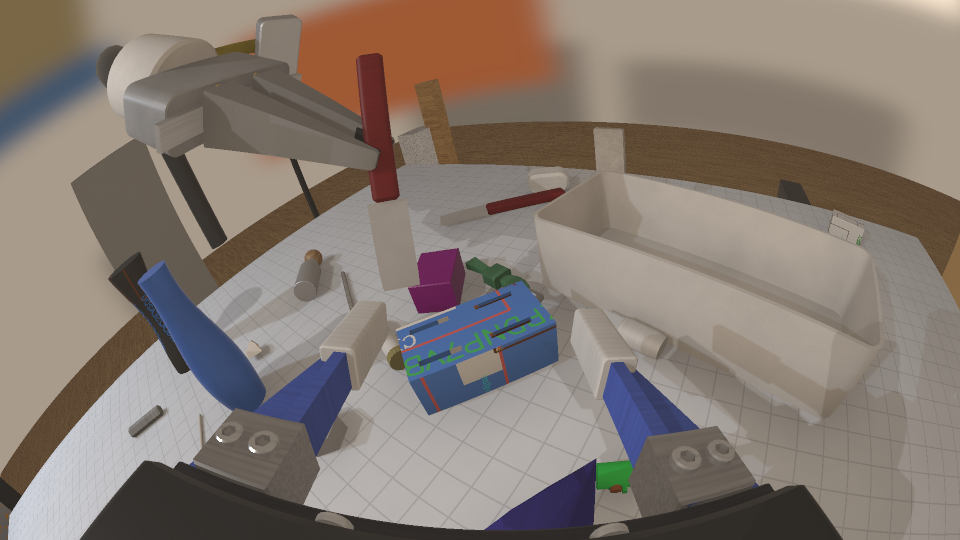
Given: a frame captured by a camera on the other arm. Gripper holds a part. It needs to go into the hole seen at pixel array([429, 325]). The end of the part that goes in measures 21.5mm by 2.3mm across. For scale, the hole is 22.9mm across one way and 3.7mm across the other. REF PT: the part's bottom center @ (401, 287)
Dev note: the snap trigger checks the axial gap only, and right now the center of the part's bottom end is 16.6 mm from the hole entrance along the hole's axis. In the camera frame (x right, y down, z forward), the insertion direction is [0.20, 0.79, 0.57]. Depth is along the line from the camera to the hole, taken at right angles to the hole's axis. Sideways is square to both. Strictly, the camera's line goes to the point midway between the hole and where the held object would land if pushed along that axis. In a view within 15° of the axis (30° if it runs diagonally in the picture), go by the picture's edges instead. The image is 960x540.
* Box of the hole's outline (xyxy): [409, 316, 449, 335]
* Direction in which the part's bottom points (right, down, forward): [0.13, 0.96, 0.26]
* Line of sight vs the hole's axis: 50 degrees
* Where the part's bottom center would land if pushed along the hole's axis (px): (411, 309)
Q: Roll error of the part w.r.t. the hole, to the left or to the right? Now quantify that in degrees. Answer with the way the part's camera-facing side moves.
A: 1 degree left
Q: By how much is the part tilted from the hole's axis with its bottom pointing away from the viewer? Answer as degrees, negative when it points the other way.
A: -18
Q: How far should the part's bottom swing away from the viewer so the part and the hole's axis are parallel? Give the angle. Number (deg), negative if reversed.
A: +18
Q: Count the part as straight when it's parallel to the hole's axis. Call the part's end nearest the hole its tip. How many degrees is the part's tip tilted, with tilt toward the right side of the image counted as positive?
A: -11°
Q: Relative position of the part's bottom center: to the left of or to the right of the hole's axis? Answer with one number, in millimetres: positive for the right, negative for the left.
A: -5.9
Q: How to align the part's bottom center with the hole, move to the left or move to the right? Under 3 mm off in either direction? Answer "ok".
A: Right
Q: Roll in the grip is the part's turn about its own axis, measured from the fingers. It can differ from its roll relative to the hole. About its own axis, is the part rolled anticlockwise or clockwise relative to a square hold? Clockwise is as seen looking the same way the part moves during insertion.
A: Anticlockwise
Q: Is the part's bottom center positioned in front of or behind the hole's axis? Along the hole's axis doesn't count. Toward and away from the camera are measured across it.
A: Behind
